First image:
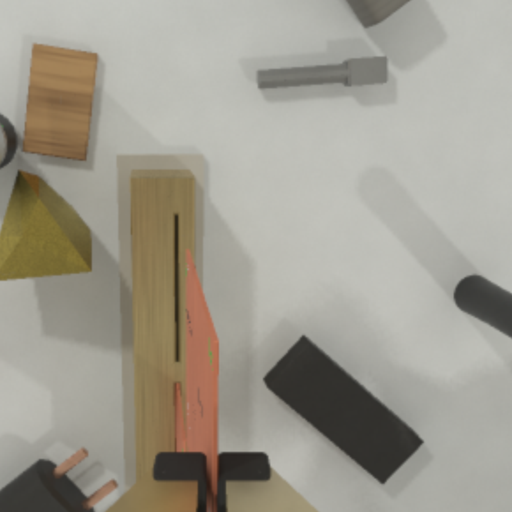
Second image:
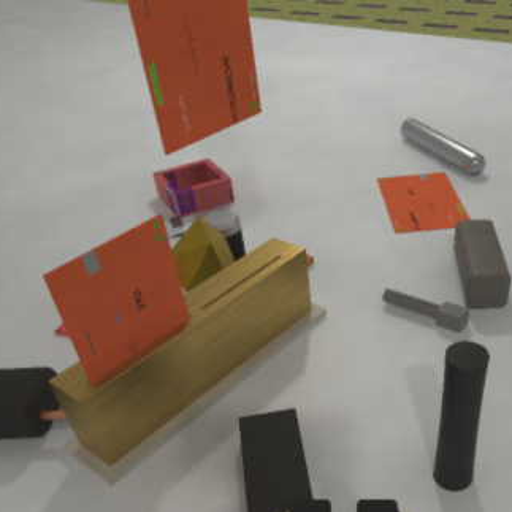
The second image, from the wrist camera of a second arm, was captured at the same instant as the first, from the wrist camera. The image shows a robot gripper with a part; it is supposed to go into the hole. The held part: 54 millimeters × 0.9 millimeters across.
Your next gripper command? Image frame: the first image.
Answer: It's lined up and straight, so slide it straight in.
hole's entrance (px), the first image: (177, 290)
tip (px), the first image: (187, 347)
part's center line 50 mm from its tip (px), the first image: (200, 416)
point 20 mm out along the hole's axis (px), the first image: (179, 303)
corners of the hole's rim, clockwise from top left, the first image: (174, 217), (178, 216), (179, 359), (175, 359)
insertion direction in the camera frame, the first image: [-0.08, -0.23, 0.97]
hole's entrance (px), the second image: (242, 280)
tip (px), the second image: (216, 132)
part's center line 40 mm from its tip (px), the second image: (196, 23)
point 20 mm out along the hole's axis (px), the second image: (236, 244)
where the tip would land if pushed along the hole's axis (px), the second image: (243, 280)
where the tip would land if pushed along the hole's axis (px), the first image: (177, 289)
